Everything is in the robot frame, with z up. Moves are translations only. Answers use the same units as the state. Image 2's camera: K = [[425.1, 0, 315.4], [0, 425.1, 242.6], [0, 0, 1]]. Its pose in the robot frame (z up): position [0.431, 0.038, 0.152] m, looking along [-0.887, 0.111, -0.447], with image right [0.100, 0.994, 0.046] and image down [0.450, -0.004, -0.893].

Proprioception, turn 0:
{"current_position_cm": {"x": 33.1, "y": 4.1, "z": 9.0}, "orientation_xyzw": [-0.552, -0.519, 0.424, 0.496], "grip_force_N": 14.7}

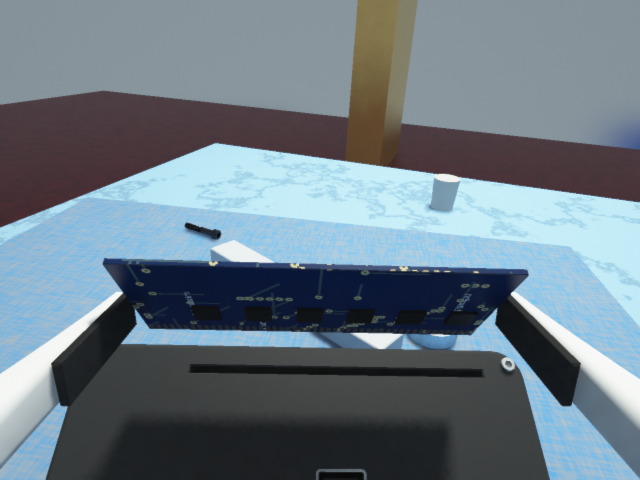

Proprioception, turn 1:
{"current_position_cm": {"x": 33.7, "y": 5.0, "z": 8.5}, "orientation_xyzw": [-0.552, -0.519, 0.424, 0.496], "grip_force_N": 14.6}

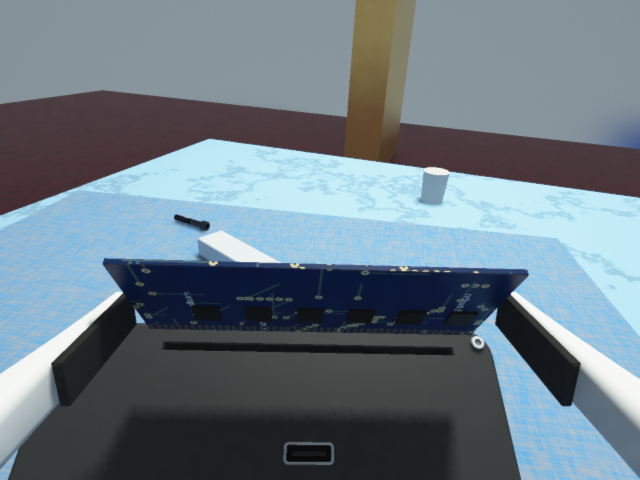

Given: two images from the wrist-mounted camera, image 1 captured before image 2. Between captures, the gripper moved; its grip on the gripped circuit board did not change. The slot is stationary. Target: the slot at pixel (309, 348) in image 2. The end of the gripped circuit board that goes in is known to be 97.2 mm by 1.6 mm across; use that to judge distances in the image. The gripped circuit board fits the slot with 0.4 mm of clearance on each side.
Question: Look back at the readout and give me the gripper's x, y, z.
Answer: {"x": 33.7, "y": 5.0, "z": 8.5}
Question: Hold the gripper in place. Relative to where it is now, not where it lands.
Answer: {"x": 0.0, "y": 0.0, "z": 0.0}
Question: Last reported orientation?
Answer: [-0.552, -0.519, 0.424, 0.496]
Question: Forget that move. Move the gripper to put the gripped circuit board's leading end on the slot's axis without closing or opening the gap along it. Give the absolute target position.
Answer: {"x": 33.7, "y": 5.0, "z": 8.5}
